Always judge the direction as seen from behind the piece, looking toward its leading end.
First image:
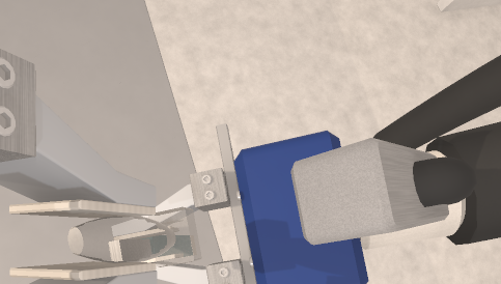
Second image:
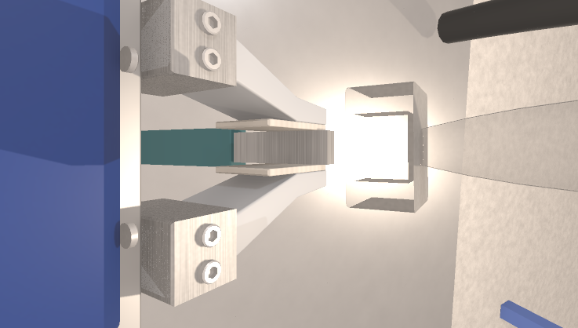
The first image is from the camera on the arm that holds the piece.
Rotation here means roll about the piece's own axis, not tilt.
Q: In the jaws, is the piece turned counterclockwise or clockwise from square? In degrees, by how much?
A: 10 degrees counterclockwise
